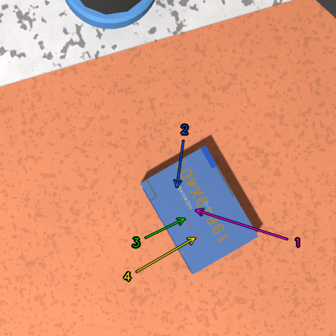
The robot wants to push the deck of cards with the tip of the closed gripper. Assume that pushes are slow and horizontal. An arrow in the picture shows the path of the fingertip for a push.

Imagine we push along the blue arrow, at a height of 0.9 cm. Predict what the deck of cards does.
It slides, and turns counterclockwise by about 15° (seen from above).
